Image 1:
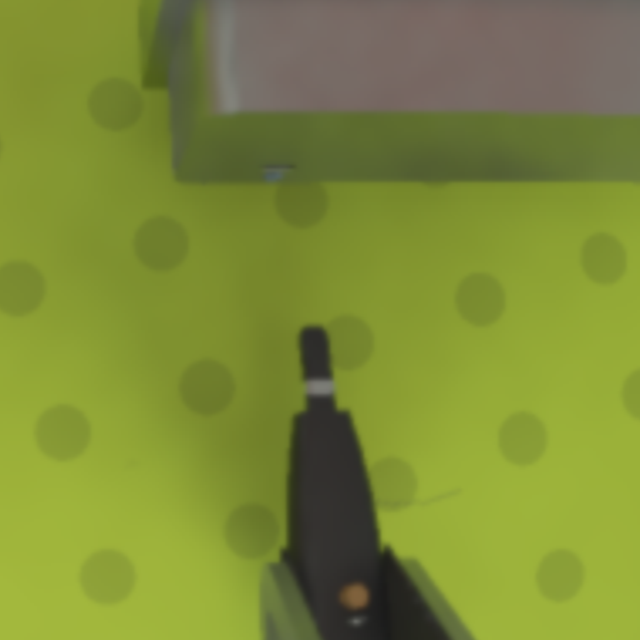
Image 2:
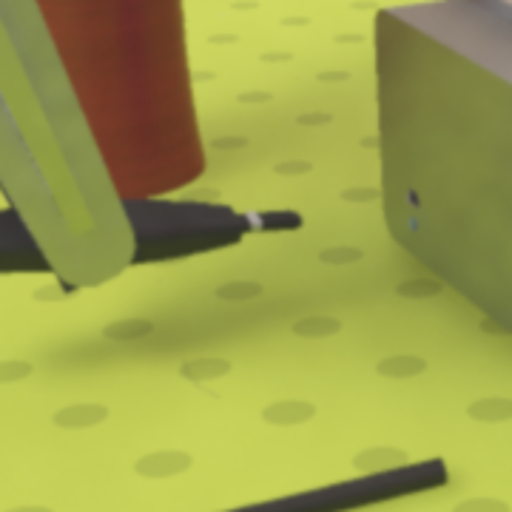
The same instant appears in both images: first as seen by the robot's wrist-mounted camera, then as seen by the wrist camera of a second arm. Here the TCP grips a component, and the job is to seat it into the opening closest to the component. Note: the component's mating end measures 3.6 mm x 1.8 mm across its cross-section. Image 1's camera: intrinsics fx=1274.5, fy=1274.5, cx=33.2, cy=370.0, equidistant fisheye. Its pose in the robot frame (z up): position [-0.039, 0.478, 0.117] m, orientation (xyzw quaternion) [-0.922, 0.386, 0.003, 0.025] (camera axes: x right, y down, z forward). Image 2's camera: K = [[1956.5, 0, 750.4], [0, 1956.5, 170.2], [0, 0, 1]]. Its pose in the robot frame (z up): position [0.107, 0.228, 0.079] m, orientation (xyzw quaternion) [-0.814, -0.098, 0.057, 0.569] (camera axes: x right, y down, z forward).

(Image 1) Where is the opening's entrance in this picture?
(278, 167)
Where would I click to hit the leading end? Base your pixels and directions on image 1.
(312, 326)
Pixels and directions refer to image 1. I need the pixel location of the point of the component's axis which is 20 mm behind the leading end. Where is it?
(330, 503)
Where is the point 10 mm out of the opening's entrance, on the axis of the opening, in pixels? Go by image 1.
(282, 253)
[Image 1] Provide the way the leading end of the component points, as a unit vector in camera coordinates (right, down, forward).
[-0.07, -0.98, 0.18]
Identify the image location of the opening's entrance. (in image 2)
(412, 198)
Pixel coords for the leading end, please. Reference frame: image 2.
(299, 219)
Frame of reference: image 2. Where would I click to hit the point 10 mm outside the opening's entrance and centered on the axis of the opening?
(349, 210)
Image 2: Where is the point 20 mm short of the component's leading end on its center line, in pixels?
(161, 229)
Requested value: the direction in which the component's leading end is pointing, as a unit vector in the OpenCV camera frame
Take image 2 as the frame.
[0.80, -0.06, 0.60]
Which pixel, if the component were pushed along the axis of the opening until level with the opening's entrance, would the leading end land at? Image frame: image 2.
(420, 195)
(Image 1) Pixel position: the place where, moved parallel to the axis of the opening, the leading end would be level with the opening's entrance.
(303, 165)
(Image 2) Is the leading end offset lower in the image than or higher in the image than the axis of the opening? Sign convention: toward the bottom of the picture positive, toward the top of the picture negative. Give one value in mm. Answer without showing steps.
-0.2
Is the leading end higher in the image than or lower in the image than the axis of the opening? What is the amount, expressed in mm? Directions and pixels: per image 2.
higher, 0.2 mm
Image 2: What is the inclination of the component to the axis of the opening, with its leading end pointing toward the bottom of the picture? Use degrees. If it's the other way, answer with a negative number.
6
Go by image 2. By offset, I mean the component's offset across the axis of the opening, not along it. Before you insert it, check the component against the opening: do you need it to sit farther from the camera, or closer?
Farther
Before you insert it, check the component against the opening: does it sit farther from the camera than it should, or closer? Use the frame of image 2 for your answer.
Closer
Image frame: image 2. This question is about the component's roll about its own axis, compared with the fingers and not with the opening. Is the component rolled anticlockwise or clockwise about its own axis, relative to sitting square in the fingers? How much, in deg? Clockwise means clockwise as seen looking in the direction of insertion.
Can't tell exactly from this view: probably between 34° clockwise and 6° clockwise. A closer look or another angle would help.
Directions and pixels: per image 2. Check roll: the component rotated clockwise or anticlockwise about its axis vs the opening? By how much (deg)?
Unclear from this view: probably between 18° clockwise and 10° anticlockwise. A closer look or another angle would help.
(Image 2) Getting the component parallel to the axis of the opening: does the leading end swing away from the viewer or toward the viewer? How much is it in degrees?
toward, 5°
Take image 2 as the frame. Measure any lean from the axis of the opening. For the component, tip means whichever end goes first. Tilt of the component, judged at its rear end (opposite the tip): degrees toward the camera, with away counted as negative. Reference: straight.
5°
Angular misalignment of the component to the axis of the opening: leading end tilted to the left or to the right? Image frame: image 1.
left
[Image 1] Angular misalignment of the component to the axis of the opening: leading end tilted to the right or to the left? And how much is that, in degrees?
left, 4°
